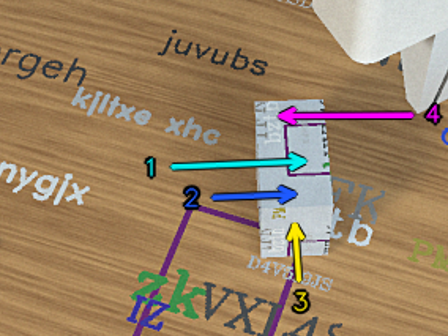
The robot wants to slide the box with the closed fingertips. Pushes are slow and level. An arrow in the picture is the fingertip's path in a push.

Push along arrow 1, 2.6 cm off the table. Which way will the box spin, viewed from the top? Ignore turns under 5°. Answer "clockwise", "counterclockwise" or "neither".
clockwise
